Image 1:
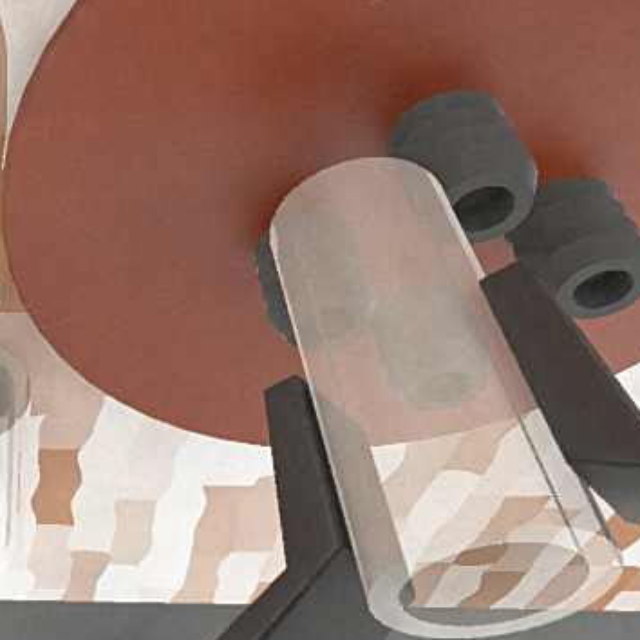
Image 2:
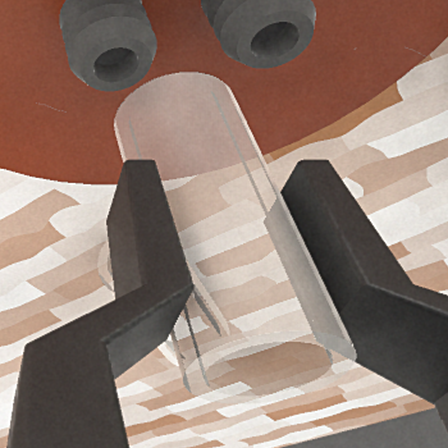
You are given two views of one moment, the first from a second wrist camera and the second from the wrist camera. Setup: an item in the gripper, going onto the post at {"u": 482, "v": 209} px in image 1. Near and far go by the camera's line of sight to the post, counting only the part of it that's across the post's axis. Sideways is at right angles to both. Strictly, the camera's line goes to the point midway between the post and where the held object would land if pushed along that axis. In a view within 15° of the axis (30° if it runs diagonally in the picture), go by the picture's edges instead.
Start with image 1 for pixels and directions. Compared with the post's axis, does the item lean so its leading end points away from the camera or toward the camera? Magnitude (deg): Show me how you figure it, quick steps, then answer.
If it were straight, the item would be seen about 46° from end-on
It's seen about 46° from end-on
Its tail end leans 46 - 46 = 0°
Answer: 0°
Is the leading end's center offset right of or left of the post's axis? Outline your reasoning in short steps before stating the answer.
Leading end at (355, 223), post at (482, 209)
Gap along the axis ≈ 1.6 mm
Pushed straight on, it lands at (352, 214)
Its miss has a component of 120.9 px left
Scale that way ≈ 8.36 px/mm
Offset = 120.9 / 8.36 = 14.5 mm
Answer: Left
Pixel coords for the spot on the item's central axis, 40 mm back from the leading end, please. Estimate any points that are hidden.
(458, 496)
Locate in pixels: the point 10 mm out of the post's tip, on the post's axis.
(511, 263)
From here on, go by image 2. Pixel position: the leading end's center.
(173, 115)
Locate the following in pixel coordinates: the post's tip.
(116, 65)
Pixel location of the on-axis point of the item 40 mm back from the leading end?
(244, 307)
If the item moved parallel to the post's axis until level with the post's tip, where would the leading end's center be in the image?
(170, 109)
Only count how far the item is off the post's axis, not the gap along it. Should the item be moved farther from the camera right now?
No
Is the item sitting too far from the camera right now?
Yes
